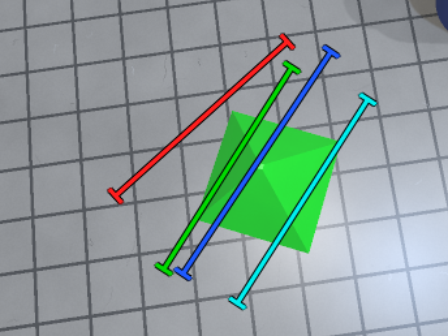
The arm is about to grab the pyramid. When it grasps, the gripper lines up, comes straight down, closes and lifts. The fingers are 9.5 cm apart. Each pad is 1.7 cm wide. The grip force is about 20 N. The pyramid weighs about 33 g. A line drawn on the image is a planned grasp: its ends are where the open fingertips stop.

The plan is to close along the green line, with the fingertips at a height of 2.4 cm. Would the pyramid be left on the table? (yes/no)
yes
